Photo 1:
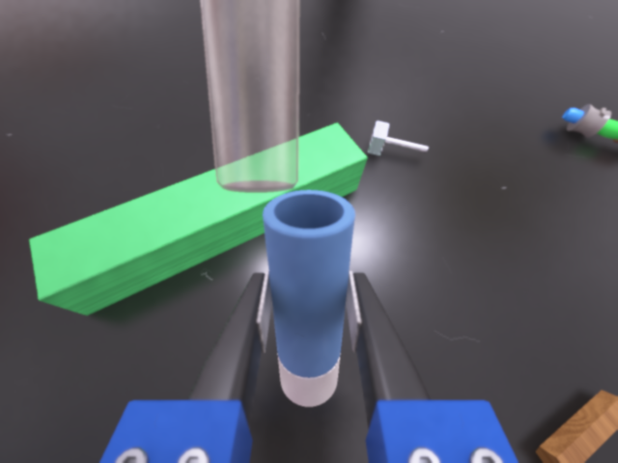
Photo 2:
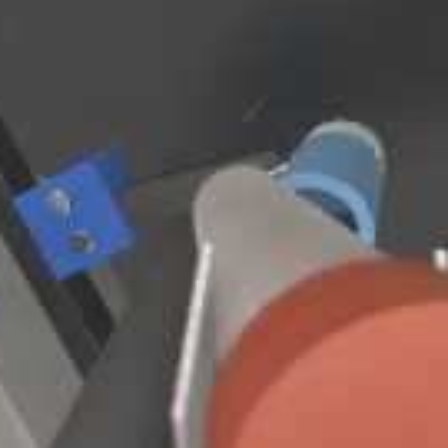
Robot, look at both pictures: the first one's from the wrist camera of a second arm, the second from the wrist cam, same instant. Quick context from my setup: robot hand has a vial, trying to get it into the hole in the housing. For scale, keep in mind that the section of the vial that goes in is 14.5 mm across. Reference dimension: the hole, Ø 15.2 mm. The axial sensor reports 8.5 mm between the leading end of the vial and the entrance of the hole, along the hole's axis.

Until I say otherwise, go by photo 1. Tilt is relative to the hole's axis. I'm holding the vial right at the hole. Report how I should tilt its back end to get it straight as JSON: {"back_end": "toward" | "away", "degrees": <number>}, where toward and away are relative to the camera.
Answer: {"back_end": "toward", "degrees": 15}
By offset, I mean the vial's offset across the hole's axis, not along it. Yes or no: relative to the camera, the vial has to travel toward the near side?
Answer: No
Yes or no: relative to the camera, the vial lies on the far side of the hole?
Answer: No
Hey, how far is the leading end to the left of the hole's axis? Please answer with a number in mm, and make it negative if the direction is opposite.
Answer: 9.7
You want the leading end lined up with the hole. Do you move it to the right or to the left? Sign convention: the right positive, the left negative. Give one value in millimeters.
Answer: 9.7
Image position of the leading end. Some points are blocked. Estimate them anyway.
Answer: (258, 185)
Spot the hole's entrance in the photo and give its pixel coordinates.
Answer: (309, 209)
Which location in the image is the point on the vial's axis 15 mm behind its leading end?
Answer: (255, 95)
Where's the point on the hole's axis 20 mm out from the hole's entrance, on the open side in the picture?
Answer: (309, 111)
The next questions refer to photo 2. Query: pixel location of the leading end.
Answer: (241, 212)
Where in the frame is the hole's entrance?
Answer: (311, 234)
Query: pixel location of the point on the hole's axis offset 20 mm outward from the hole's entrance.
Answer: (296, 269)
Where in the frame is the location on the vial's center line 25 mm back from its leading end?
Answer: (255, 234)
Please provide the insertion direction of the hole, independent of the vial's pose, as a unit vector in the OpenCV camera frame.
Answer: [0.09, -0.12, 0.99]
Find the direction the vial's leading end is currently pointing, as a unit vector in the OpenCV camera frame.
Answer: [-0.15, -0.02, 0.99]
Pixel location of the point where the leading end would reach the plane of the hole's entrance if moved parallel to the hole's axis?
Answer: (250, 201)
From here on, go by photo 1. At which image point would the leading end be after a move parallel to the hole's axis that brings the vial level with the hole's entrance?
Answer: (262, 224)
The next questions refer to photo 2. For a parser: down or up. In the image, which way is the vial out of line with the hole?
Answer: up
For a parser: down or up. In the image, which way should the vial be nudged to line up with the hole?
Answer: down
